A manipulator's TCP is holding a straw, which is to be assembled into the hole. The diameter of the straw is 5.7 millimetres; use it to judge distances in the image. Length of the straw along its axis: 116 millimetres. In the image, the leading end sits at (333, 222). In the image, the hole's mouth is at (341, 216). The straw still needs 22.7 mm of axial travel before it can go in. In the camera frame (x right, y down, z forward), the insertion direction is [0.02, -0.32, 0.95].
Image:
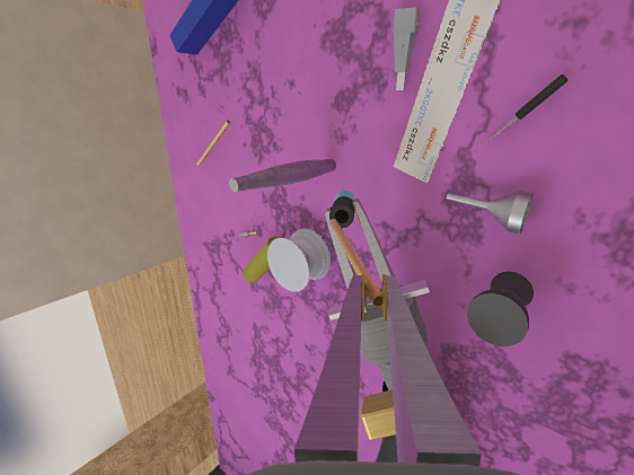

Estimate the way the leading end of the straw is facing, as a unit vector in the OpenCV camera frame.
[-0.23, -0.32, 0.92]
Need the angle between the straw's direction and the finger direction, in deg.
15°
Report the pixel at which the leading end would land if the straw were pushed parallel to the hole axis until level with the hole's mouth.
(335, 214)
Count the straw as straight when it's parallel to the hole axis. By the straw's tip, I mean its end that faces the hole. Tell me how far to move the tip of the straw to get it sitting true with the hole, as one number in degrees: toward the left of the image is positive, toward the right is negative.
-15°
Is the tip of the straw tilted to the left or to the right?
The tip is tilted to the left.
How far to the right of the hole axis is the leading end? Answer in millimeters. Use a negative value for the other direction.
-5
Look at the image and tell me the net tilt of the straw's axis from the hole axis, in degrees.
15°
